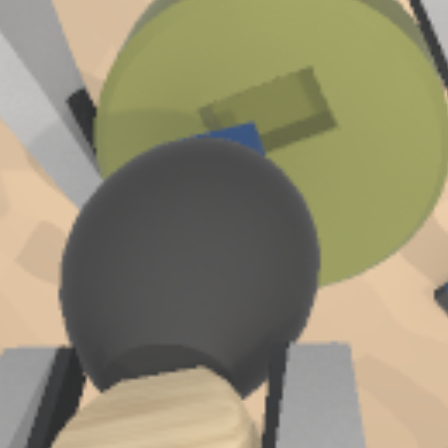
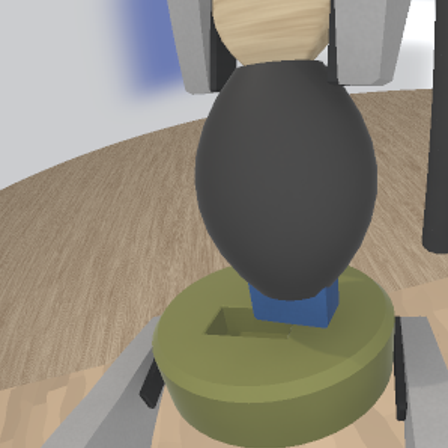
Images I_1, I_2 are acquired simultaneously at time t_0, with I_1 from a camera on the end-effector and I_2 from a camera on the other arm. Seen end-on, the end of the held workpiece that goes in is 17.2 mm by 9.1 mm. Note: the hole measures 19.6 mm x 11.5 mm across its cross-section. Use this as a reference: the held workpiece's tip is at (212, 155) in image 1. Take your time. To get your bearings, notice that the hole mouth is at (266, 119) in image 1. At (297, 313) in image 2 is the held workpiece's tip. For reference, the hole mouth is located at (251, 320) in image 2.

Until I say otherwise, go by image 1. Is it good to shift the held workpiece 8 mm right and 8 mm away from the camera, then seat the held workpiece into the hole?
No. That move goes the wrong way. Roll the held workpiece 8° counterclockwise, as seen from its tail end. Move the held workpiece 8 mm right and 8 mm toward the camera. Then push it straight in.

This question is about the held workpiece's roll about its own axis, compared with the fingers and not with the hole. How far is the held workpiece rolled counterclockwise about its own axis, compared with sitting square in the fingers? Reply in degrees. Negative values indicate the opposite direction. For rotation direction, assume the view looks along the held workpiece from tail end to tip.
11

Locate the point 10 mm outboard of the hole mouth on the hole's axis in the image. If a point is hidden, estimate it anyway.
(262, 151)

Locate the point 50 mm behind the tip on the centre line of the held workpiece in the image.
(169, 376)

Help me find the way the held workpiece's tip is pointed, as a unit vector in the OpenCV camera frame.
[-0.06, -0.60, 0.80]

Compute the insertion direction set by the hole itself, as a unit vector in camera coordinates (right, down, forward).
[-0.06, -0.60, 0.80]

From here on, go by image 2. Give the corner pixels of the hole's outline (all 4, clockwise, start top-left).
(222, 305), (297, 308), (286, 338), (203, 333)

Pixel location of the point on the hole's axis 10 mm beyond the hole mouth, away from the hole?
(243, 281)

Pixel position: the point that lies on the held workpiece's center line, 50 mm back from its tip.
(278, 75)

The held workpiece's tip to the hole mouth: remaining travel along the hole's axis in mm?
1 mm

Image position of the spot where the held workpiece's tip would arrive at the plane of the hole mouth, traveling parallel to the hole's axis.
(297, 317)

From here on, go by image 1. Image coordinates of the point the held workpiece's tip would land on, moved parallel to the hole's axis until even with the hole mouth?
(213, 152)
